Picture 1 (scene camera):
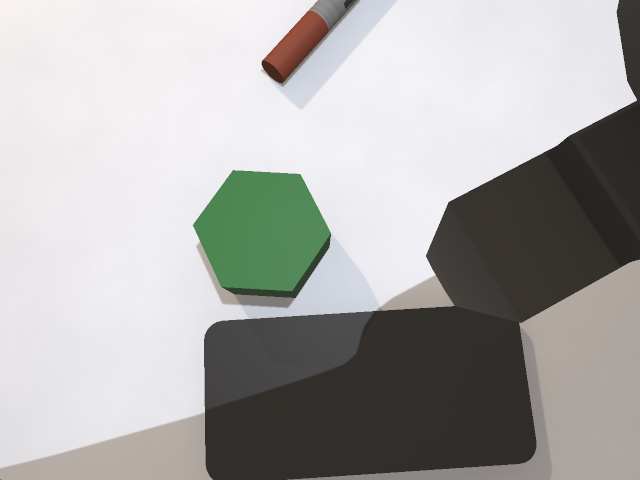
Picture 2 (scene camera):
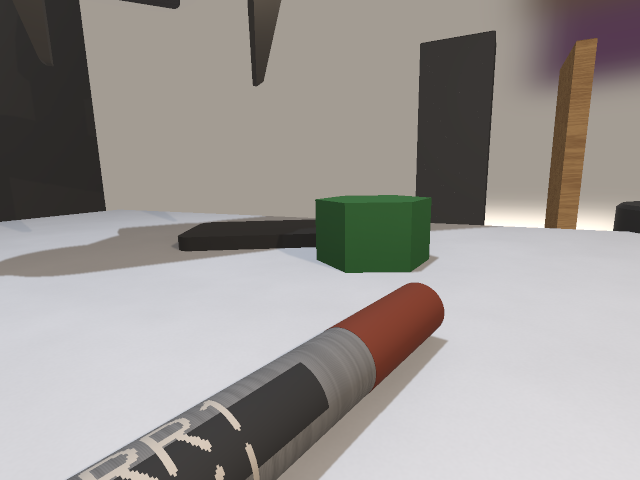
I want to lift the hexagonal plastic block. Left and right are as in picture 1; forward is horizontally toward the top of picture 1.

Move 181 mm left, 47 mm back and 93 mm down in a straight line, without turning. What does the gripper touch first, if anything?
The hexagonal plastic block
